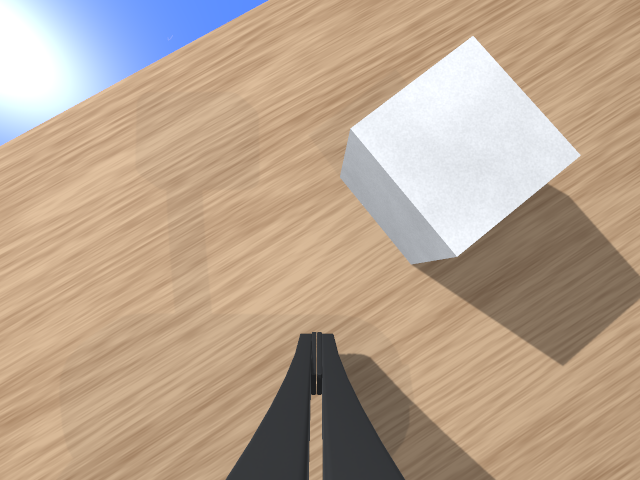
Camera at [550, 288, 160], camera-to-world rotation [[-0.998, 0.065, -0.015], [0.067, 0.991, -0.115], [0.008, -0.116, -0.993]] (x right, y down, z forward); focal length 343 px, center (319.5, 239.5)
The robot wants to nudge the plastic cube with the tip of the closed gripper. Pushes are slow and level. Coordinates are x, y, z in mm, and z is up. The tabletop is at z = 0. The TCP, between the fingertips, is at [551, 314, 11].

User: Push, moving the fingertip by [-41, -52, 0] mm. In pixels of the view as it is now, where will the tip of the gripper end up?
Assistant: [401, 213]

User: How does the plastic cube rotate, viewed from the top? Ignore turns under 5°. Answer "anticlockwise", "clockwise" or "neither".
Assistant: neither

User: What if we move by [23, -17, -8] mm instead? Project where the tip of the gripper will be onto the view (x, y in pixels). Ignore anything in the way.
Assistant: [263, 303]
